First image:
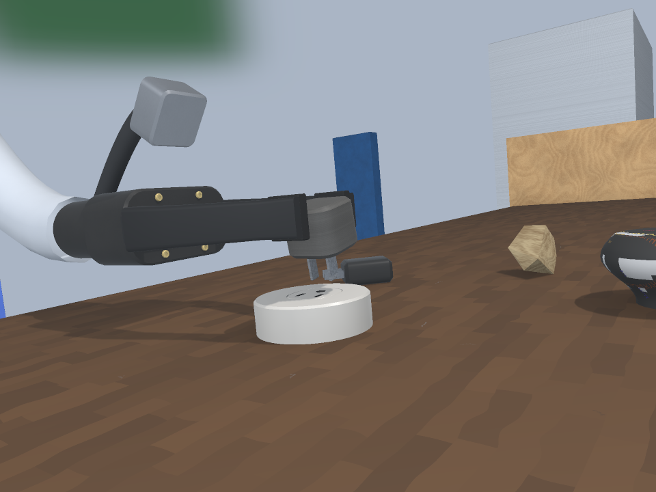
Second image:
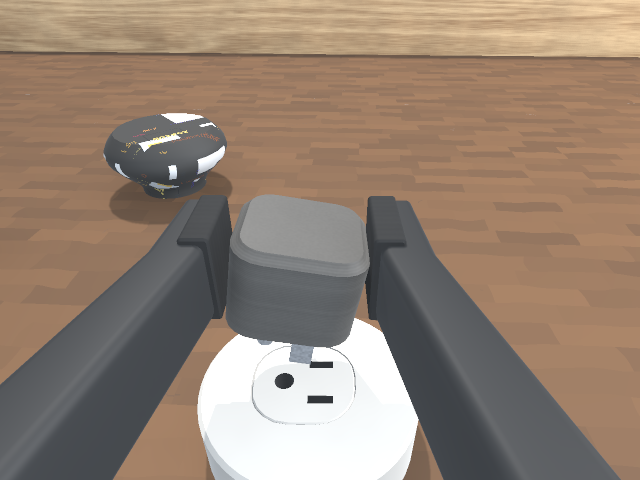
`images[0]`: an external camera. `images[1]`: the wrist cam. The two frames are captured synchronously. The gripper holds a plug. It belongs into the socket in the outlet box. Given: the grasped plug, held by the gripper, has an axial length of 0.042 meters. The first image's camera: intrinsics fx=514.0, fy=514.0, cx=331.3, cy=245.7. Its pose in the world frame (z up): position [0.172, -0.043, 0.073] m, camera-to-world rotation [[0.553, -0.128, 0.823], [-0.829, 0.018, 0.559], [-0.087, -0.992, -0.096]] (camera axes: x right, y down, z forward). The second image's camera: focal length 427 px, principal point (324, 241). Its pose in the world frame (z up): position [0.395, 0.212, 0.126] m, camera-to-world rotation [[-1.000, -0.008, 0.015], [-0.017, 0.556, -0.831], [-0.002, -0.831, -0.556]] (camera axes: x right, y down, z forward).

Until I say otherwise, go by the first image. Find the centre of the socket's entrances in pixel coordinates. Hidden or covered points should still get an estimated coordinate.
(314, 293)
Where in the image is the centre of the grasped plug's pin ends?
(329, 275)
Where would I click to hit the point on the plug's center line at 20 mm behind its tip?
(322, 242)
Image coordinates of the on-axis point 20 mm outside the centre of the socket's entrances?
(311, 258)
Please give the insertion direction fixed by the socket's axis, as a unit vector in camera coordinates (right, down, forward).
[0.09, 0.99, 0.10]
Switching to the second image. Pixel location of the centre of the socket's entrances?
(303, 381)
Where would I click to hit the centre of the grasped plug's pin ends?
(284, 343)
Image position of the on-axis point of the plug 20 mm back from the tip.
(292, 293)
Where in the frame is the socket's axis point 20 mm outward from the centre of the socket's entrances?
(301, 334)
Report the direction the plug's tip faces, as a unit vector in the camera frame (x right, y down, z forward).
[-0.17, 0.82, 0.54]
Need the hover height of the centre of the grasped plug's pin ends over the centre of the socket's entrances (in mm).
9.0
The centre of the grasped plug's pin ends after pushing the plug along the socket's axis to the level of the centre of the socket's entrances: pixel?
(285, 363)
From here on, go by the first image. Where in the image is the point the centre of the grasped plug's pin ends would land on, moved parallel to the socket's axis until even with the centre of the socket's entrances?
(330, 291)
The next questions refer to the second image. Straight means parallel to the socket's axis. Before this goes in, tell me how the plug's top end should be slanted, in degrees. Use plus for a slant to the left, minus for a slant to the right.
+9.8°
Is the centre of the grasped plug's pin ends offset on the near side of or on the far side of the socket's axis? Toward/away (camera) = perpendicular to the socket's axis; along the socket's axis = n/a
far side
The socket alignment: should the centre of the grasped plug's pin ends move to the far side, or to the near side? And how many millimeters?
7.4 mm to the near side
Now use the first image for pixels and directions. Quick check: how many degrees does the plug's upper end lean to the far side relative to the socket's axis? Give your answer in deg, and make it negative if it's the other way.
-8.3
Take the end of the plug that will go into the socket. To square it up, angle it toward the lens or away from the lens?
Toward the lens
